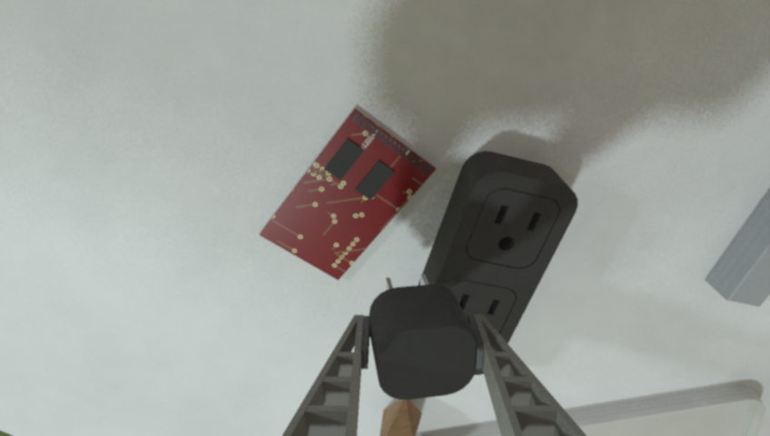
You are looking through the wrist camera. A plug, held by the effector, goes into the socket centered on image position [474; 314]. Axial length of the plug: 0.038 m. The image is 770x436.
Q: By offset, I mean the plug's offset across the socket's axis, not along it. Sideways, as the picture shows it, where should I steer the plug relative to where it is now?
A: Further right
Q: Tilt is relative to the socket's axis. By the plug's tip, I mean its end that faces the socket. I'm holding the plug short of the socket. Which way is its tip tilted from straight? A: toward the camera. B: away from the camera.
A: B
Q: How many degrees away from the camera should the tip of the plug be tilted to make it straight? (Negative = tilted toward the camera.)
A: -6°
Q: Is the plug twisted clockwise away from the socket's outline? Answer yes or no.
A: No
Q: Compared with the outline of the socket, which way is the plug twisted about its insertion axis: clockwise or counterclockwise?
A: It's twisted counterclockwise.
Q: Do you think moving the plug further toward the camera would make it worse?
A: Yes
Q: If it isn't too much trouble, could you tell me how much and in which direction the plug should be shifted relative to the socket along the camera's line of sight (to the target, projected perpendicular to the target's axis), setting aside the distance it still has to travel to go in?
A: 24.1 mm away from the camera
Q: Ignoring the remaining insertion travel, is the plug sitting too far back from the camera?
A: No.
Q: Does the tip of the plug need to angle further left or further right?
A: Further right
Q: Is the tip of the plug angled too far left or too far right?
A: Too far left
